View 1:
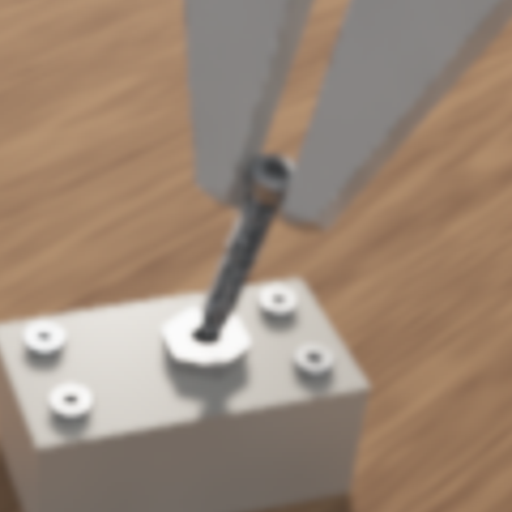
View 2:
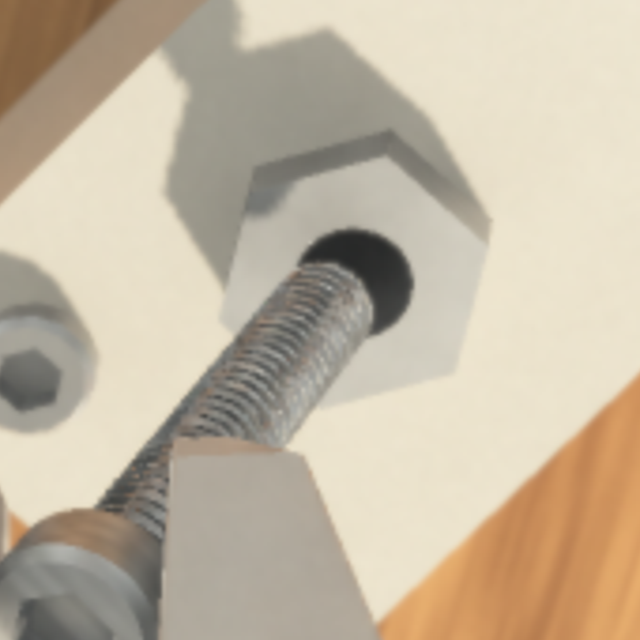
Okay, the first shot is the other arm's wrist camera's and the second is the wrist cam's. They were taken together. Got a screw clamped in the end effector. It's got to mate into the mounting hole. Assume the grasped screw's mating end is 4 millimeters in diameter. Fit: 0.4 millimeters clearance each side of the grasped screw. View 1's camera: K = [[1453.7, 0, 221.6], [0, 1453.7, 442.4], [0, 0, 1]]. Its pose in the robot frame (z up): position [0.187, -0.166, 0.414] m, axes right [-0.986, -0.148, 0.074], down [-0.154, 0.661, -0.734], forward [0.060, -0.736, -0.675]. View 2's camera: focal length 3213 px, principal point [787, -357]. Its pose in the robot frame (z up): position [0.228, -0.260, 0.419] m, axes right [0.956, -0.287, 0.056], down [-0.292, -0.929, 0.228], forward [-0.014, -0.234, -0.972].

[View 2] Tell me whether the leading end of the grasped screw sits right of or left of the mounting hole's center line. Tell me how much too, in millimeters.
left, 1 mm

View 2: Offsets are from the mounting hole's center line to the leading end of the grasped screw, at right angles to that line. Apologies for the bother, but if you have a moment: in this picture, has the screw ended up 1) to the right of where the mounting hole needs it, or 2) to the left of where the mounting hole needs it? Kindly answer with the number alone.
2

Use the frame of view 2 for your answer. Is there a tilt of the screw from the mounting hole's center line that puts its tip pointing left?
no

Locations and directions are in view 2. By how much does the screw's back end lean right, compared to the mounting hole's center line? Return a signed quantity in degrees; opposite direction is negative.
-14
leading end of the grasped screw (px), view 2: [325, 307]
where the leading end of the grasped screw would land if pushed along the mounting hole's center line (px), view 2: [331, 278]
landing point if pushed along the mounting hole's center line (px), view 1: [211, 339]
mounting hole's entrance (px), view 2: [353, 284]
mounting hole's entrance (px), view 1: [206, 335]
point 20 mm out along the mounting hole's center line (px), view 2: [307, 537]
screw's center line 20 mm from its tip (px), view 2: [123, 564]
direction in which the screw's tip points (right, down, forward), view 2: [0.19, -0.22, 0.96]
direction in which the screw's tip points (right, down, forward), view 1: [-0.29, 0.63, 0.72]
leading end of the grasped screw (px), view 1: [213, 322]
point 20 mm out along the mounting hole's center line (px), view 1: [217, 200]

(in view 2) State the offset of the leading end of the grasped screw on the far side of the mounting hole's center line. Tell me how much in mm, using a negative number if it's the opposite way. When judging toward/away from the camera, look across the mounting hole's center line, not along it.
0

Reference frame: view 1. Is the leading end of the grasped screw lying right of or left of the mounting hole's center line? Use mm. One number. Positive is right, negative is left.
1

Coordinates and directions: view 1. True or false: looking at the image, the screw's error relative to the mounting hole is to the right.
True
